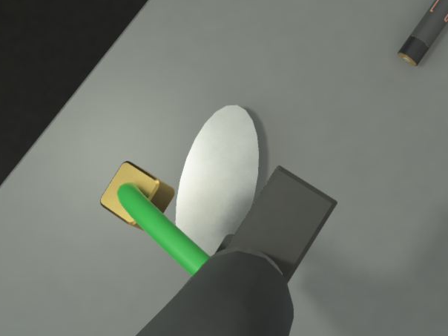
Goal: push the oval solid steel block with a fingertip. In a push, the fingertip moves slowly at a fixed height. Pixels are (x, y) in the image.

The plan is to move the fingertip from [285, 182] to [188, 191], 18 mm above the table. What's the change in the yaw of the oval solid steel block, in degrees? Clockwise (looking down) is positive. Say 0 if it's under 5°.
0
